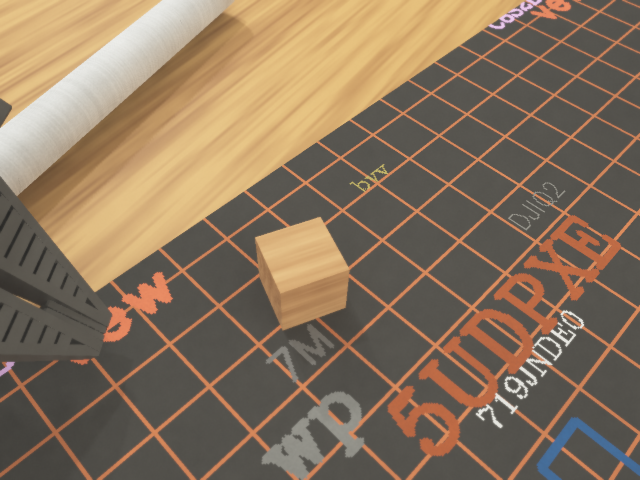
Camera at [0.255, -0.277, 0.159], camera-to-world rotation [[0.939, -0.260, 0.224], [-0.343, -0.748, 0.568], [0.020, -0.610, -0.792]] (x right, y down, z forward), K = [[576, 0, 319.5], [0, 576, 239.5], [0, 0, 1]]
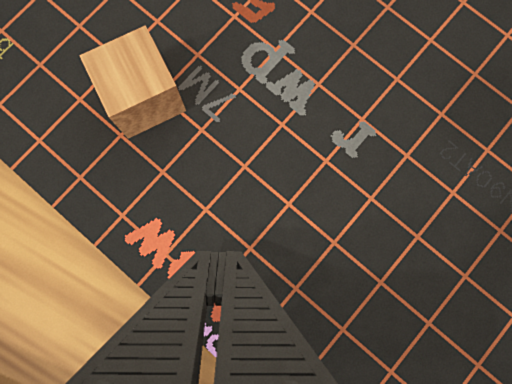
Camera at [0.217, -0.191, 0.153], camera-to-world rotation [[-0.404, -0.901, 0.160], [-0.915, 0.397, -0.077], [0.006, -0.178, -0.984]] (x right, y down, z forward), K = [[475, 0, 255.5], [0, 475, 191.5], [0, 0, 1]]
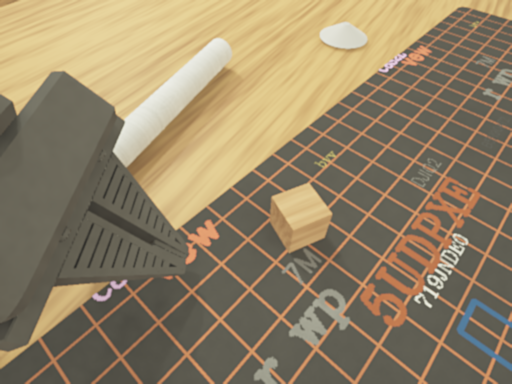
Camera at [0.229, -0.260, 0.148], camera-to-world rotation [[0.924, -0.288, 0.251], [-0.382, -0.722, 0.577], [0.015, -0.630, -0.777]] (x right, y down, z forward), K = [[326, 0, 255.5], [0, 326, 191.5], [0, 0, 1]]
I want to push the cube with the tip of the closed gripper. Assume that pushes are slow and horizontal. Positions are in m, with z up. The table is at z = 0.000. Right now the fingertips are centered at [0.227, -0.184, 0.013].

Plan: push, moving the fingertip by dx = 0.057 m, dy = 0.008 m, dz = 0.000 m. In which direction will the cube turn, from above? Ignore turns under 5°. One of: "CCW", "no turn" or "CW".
CW

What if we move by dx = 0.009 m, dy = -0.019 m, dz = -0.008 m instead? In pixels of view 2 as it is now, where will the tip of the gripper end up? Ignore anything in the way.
[263, 206]

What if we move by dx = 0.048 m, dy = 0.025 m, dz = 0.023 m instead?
[47, 119]

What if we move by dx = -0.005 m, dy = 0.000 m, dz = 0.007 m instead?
[224, 273]

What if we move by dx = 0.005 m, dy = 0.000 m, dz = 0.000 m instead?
[211, 239]
